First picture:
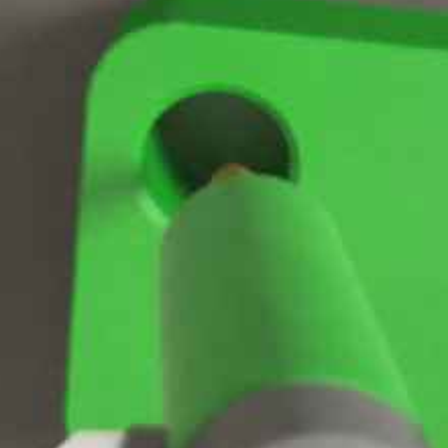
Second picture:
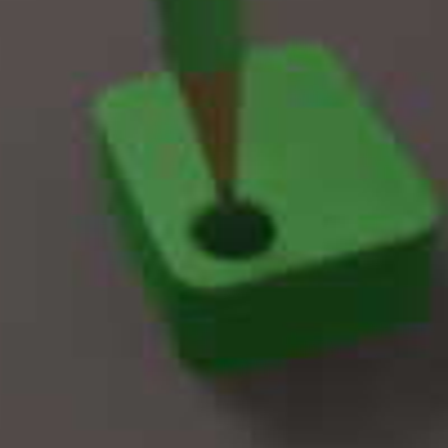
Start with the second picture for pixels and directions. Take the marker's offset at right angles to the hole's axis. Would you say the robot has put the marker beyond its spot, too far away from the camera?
Yes
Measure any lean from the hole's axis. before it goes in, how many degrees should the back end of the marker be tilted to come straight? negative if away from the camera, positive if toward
+4°
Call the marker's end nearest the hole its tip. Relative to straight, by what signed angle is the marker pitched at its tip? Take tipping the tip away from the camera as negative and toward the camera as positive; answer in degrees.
+4°
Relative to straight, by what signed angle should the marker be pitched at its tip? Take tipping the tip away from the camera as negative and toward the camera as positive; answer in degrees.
-4°
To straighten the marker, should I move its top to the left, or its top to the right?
Top to the right
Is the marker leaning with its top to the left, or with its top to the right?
Top to the left
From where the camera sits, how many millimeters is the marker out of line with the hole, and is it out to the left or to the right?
0.9 mm, to the left
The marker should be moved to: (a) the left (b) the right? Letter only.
b
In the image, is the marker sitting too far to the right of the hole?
No
